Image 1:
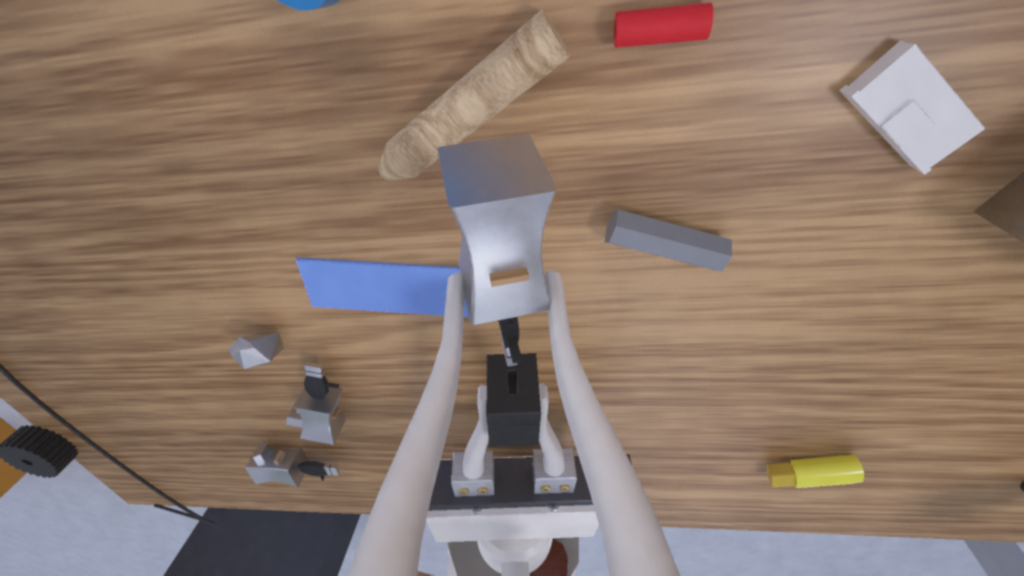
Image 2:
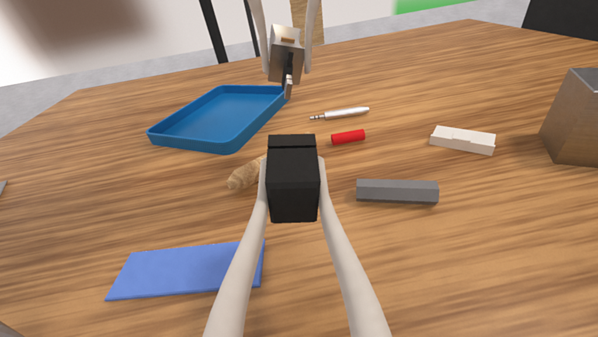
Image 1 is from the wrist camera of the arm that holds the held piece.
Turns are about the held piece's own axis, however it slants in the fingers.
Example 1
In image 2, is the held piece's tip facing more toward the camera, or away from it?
Toward

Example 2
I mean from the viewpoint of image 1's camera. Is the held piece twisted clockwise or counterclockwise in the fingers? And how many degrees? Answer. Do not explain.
10 degrees counterclockwise

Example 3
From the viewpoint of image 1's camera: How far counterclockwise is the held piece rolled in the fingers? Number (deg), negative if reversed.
+10

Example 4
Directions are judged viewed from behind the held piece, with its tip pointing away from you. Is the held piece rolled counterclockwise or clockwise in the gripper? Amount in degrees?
10 degrees counterclockwise
